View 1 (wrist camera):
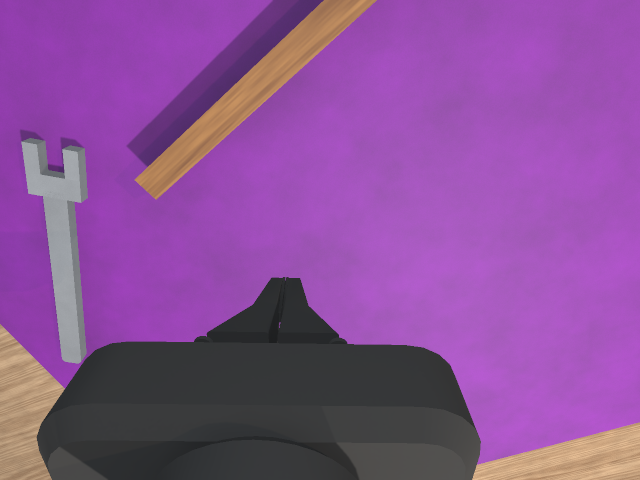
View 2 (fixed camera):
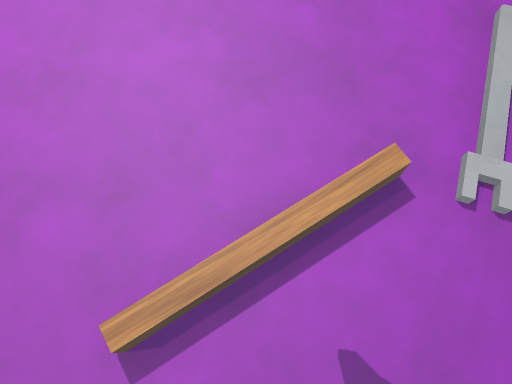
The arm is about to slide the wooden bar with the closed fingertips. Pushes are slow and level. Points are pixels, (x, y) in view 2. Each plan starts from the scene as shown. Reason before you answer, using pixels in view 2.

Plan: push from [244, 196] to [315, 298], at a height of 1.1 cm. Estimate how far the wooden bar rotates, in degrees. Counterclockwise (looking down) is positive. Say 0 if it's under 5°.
Center of mass: [266, 242]
Looking along the push, its line passes 0.7 cm left of the center of mass.
Pushing on the left turns it clockwise.
Answer: -29

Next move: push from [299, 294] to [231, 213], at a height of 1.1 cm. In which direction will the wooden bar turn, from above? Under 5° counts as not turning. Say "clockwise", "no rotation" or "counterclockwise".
Center of mass: [266, 242]
Looking along the push, its line passes 0.6 cm left of the center of mass.
Pushing on the left turns it clockwise.
Answer: clockwise

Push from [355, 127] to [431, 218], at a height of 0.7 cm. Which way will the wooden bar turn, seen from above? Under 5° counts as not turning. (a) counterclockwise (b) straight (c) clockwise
Center of mass: [266, 242]
Looking along the push, its line passes 12.6 cm left of the center of mass.
Pushing on the left turns it clockwise.
Answer: c
